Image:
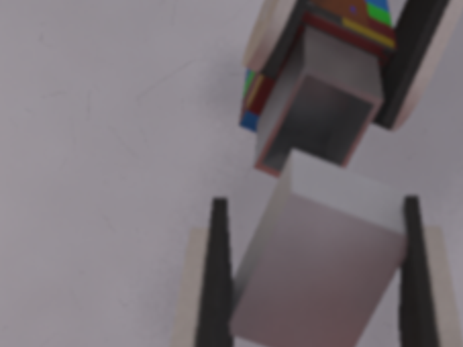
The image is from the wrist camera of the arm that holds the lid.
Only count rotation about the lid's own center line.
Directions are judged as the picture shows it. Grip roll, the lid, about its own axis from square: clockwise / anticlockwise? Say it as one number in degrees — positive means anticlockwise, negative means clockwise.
-23.6
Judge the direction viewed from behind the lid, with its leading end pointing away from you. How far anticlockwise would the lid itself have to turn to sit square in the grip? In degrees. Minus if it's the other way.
23.6
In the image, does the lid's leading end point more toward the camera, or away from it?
away
